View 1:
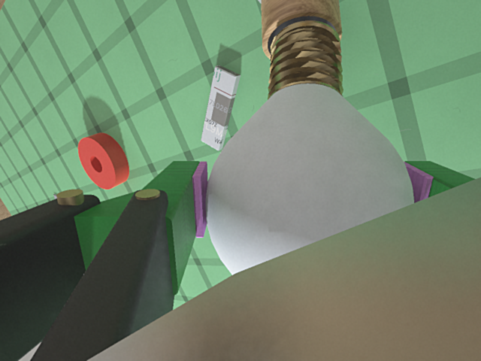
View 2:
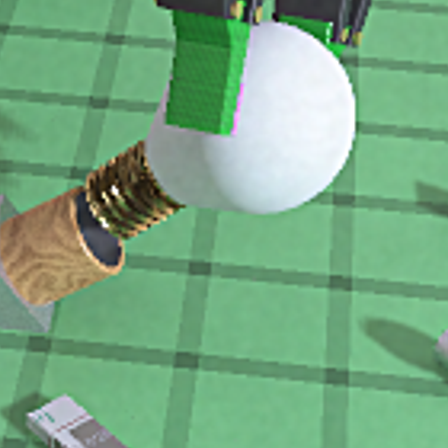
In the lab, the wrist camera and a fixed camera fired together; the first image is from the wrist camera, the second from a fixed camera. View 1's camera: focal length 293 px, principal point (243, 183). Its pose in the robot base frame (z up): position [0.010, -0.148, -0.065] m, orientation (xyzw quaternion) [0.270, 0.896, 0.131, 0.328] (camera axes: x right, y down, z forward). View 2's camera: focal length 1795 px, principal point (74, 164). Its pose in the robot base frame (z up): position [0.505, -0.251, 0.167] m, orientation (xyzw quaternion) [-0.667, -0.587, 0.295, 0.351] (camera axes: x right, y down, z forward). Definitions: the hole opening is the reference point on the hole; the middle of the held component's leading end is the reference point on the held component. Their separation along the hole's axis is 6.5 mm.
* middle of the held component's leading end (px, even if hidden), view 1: (305, 47)
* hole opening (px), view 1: (301, 42)
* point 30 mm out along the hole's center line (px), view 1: (305, 112)
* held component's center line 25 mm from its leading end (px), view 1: (304, 105)
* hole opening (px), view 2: (98, 229)
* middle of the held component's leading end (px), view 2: (108, 206)
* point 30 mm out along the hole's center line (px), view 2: (176, 193)
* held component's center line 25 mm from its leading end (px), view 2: (168, 170)
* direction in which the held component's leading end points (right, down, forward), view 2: [-0.75, 0.46, 0.48]
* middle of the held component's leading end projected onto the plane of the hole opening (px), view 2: (92, 213)
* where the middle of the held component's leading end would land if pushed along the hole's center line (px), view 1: (304, 32)
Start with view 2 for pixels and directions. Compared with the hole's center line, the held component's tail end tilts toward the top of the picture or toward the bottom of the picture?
up
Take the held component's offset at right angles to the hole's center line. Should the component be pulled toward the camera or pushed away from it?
pulled
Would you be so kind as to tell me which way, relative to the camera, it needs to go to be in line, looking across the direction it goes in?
Toward the camera
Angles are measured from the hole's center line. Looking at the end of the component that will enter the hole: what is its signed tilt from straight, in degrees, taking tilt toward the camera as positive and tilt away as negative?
-4°
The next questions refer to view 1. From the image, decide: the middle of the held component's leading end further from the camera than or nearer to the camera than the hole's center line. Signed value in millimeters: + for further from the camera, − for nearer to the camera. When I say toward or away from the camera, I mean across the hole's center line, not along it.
-5.3
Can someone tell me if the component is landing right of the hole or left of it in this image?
It's landing right of it.
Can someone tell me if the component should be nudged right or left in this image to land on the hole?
It should be nudged left.
